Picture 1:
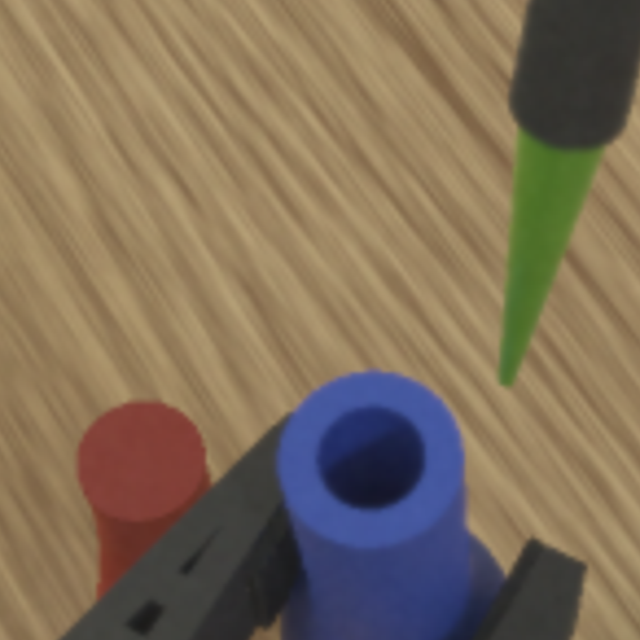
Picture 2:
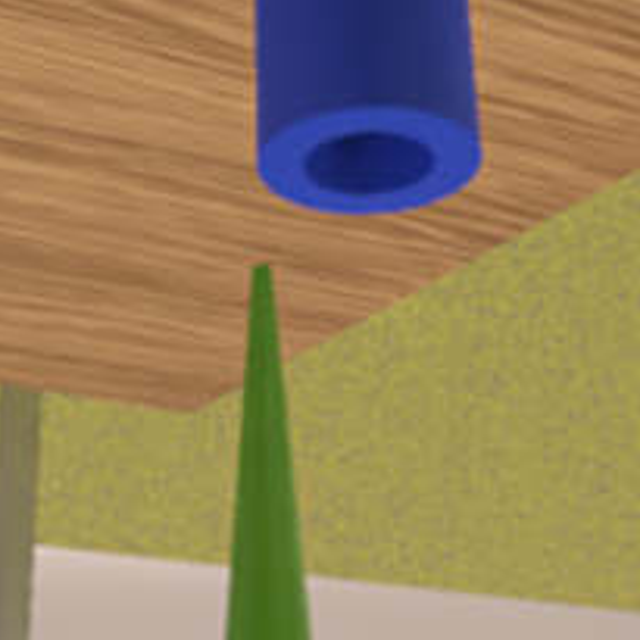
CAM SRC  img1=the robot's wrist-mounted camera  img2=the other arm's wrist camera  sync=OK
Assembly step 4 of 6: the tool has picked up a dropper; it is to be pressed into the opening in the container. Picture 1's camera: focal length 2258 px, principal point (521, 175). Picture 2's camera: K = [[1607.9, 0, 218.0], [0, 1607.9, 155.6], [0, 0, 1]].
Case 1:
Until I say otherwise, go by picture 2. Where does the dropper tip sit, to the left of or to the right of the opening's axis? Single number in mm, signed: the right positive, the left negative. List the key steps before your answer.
Tip at (261, 265), opening at (368, 164)
Gap along the axis ≈ 2.7 mm
Pushed straight in, it lands at (261, 230)
Its miss has a component of 109.4 px to the left
Scale that way ≈ 14.47 px/mm
Offset = 109.4 / 14.47 = 7.6 mm
Answer: -7.6

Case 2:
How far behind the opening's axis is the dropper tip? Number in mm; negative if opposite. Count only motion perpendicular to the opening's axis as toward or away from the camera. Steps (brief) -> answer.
Picture 2: tip at (261, 265), opening at (368, 164)
Picture 1: tip at (506, 380), opening at (371, 457)
Let g be the gap along the axis, d the offset away from picture 2's camera, and s the offset to the right in picture 2
s ≈ -7.6 mm
In picture 2 it looks 6.8 mm out along the axis: 0.88 g + 0.47 d + 0.02 s = 6.8
In picture 1 it looks 4.2 mm out along the axis: 0.33 g + 0.77 d + 0.54 s = 4.2
Solving: g = 2.8 mm, d = 9.6 mm
Answer: 9.6

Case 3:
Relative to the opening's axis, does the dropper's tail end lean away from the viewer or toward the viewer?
away

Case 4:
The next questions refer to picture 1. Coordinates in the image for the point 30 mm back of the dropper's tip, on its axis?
(565, 121)

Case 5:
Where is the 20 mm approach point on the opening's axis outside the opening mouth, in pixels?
(356, 366)

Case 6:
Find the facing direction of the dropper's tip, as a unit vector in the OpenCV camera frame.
[-0.15, 0.68, 0.72]

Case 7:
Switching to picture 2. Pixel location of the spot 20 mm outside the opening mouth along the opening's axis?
(383, 454)

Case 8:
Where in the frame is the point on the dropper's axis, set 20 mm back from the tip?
(267, 554)

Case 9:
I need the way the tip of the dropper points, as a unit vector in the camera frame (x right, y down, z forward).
[-0.01, -0.98, 0.17]

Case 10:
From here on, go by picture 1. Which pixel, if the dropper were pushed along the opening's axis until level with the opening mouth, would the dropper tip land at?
(506, 392)

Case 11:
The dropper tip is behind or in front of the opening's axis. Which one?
behind

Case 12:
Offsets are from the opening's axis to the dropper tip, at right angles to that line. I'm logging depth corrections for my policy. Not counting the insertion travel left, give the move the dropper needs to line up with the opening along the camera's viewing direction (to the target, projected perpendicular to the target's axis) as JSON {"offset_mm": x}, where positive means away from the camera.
{"offset_mm": -4.6}
